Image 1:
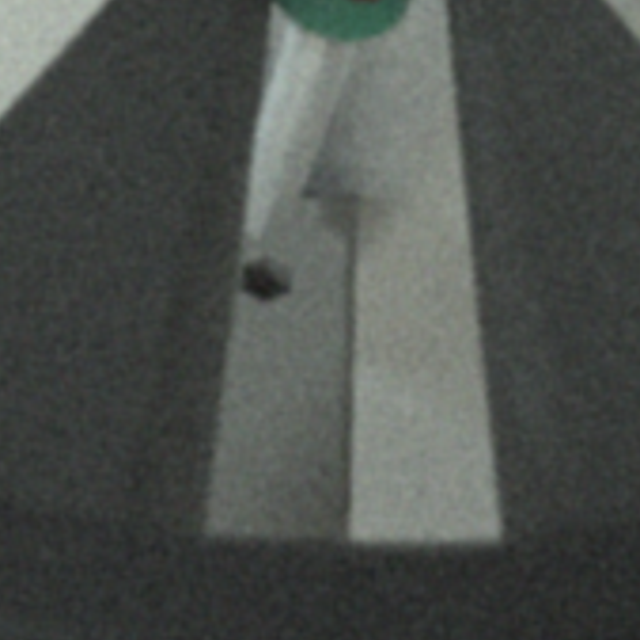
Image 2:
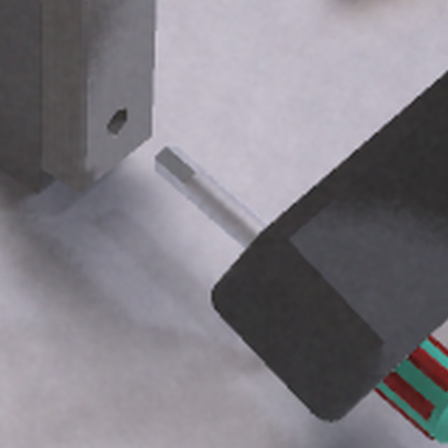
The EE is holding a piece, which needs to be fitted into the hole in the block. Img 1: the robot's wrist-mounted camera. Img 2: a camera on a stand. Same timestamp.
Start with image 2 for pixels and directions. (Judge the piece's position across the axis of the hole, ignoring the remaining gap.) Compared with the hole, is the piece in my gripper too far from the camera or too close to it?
It's too far from the camera.

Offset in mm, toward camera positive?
-1.6 mm

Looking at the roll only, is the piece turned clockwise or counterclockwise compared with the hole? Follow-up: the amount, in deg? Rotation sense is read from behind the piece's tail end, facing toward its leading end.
0 deg

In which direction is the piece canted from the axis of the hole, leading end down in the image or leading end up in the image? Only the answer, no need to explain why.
up

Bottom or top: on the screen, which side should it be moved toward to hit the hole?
top

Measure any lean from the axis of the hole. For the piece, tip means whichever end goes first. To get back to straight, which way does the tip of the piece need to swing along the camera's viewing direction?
Toward the camera

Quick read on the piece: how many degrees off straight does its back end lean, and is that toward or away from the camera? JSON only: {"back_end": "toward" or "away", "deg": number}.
{"back_end": "toward", "deg": 8}
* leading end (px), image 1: (260, 218)
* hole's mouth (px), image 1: (267, 277)
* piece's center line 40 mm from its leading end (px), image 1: (324, 29)
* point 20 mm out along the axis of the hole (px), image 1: (260, 196)
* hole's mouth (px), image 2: (117, 123)
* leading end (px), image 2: (164, 157)
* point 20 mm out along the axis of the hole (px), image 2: (194, 171)
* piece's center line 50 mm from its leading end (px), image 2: (328, 299)
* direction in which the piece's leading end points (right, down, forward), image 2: [-0.67, -0.53, 0.52]
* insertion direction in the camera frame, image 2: [-0.79, -0.47, 0.39]
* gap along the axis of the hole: 12.1 mm
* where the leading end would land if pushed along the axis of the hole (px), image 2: (118, 128)
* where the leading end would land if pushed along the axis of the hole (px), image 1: (264, 266)
